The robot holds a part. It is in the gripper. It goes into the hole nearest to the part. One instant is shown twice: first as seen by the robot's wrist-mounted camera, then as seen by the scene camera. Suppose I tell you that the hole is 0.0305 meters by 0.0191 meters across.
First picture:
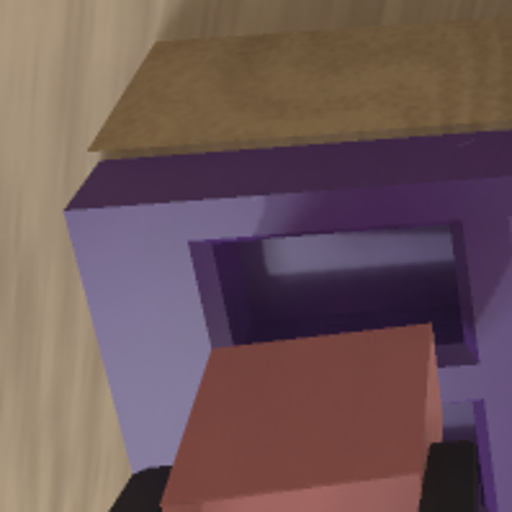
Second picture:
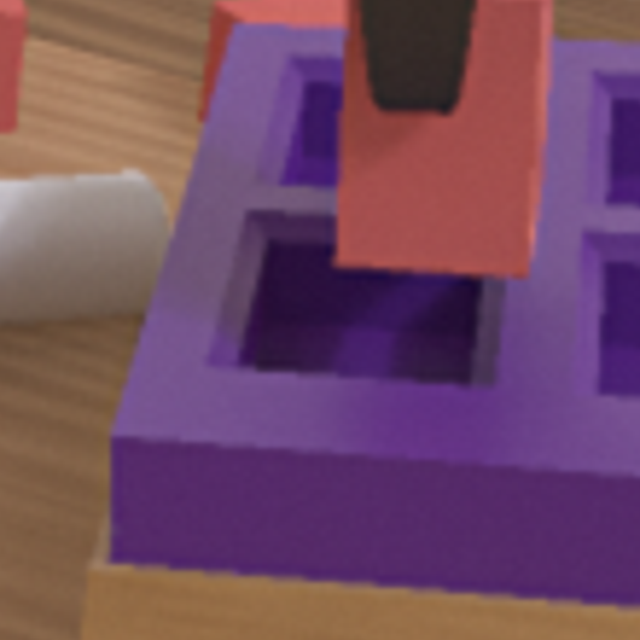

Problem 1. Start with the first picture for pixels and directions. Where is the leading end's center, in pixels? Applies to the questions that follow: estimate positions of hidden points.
(330, 383)

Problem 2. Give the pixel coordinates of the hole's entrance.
(338, 304)

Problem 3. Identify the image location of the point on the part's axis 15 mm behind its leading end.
(313, 480)

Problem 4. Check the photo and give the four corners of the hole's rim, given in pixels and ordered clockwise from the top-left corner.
(206, 253), (447, 233), (463, 353), (232, 373)

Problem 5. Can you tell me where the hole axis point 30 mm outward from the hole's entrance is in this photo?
(281, 498)

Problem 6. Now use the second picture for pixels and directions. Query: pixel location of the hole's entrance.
(364, 293)

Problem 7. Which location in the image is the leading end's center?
(442, 222)

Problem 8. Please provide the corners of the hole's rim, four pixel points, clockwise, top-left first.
(267, 218), (487, 232), (471, 376), (232, 358)

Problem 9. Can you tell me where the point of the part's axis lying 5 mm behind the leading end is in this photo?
(445, 164)

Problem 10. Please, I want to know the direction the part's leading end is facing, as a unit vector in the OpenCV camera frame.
[0.01, 0.96, 0.29]

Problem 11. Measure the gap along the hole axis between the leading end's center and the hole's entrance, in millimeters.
7.1 mm

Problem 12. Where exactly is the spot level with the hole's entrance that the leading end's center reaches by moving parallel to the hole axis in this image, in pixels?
(439, 300)

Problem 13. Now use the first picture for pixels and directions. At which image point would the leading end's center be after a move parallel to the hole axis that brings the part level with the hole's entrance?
(341, 343)

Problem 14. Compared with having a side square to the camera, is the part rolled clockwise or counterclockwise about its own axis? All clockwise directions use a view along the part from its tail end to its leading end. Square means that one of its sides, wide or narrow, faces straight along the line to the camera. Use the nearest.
Counterclockwise

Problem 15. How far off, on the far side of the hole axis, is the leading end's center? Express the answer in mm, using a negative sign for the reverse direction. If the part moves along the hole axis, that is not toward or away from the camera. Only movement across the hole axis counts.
5.9

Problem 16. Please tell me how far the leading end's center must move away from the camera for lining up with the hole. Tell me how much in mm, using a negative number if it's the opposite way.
-5.9

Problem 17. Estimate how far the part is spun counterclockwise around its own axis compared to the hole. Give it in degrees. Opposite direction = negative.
-1

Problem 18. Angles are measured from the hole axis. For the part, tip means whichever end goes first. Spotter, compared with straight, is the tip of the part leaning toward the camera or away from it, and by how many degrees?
Away from the camera, 2°

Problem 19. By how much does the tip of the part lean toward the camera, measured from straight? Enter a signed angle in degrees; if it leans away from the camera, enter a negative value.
-2°

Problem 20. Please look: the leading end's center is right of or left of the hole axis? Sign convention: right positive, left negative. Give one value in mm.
1.8

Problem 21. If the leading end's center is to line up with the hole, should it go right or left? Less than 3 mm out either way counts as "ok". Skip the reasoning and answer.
ok

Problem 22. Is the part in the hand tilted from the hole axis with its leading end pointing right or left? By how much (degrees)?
Left, 4 degrees

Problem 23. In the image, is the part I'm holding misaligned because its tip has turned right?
No

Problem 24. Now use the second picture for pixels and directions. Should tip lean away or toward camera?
away
